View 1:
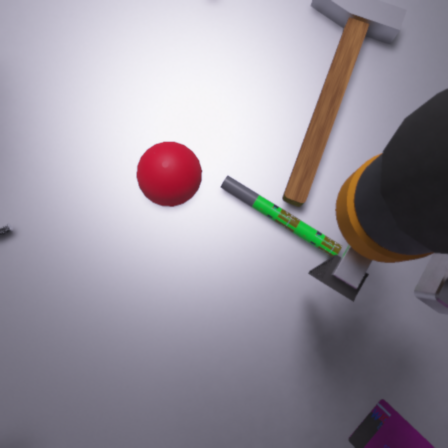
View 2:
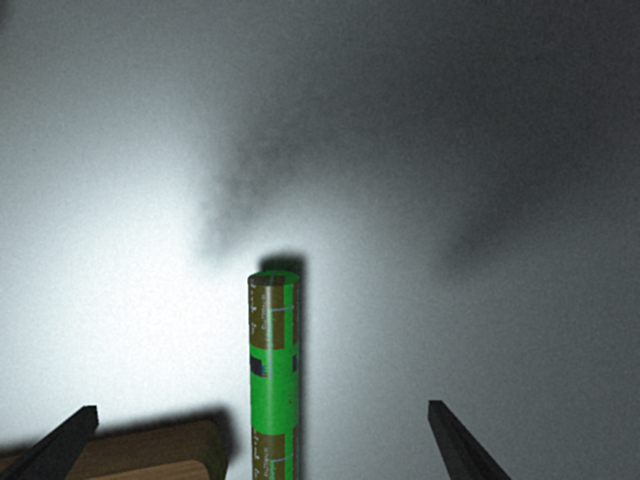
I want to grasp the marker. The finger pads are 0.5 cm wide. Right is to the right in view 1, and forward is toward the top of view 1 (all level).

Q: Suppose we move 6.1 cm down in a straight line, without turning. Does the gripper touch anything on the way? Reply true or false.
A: true
